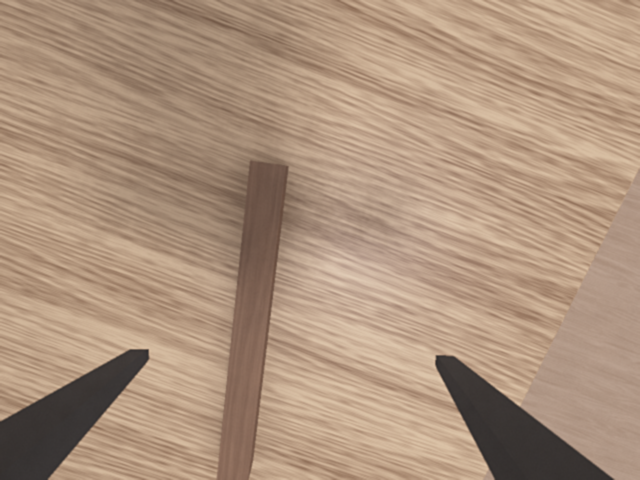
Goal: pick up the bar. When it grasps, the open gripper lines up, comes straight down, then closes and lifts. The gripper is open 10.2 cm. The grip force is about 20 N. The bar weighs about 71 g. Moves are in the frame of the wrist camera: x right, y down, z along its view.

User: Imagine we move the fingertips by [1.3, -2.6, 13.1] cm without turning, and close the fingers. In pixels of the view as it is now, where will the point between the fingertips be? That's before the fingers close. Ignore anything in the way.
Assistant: [324, 262]

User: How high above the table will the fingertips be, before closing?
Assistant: 0.9 cm

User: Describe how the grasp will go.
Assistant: A finger hits the bar on the way in.

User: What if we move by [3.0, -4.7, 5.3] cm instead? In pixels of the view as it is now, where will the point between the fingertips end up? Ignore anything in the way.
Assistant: [360, 229]

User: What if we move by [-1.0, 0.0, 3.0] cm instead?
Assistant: [273, 336]

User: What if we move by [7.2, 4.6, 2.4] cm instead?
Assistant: [468, 450]

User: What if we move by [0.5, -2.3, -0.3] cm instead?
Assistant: [304, 293]
